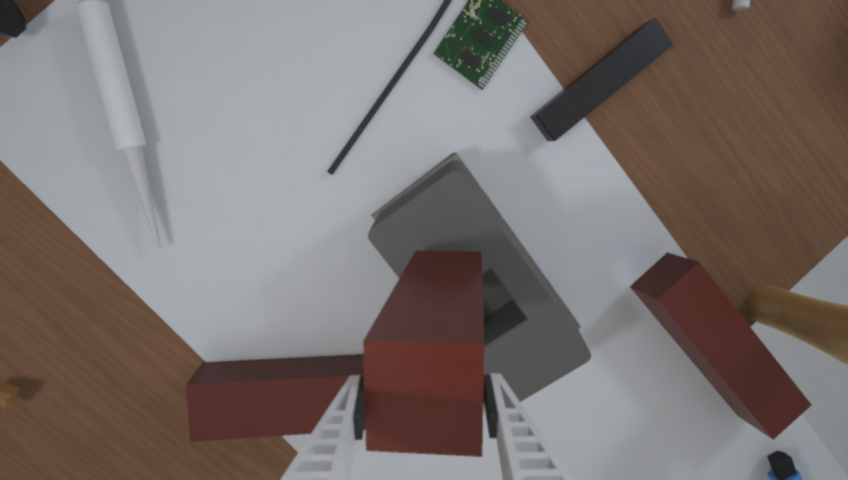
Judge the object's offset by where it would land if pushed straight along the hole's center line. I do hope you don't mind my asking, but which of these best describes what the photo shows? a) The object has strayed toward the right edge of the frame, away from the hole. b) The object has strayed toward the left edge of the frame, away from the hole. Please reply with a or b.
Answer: b

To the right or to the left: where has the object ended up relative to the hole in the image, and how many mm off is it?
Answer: To the left, 15.9 mm

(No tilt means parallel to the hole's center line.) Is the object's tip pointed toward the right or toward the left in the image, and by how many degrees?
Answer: Toward the right, 2°

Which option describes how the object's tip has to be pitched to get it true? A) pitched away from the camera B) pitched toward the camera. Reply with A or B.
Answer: B

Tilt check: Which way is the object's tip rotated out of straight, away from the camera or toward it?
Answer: The tip is rotated 6° away from the camera.

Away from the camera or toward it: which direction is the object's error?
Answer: Toward the camera.

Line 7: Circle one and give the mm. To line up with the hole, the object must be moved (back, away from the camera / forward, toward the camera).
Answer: Back, away from the camera, 21.0 mm

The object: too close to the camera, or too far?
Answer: Too close

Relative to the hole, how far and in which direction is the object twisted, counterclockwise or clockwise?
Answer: It's twisted 36° clockwise.
